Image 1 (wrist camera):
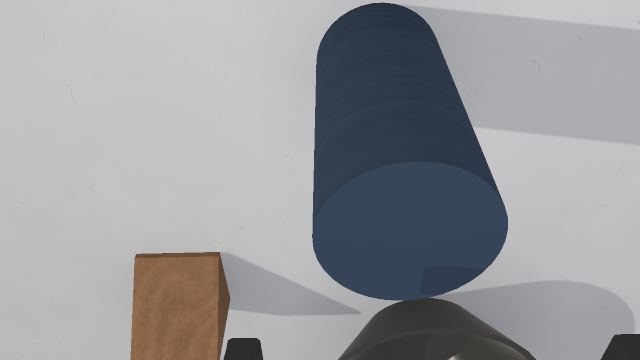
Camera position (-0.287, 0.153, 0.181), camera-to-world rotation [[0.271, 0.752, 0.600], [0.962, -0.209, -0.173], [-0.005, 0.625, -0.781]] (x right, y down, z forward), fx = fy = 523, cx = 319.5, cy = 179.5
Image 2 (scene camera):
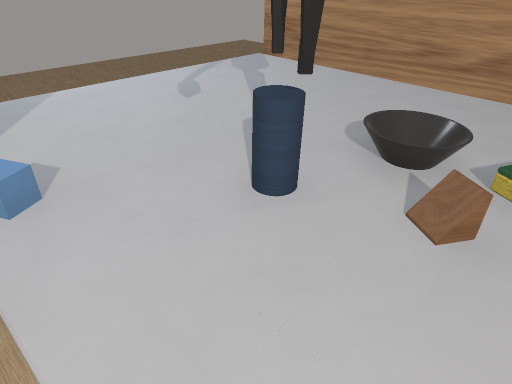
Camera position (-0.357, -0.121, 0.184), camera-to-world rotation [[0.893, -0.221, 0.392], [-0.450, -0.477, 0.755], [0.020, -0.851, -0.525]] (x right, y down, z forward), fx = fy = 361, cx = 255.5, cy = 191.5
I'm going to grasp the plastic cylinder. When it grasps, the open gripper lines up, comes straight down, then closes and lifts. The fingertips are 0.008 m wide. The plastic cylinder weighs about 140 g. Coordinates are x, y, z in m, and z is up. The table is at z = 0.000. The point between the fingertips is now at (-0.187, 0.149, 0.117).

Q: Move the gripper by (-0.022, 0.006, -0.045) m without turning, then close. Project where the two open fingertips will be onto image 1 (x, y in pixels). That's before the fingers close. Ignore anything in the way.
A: (271, 143) and (558, 138)

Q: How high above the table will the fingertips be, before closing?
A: 0.072 m

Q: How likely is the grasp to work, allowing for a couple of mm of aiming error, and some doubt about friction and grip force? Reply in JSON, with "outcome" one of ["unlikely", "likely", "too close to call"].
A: {"outcome": "too close to call"}
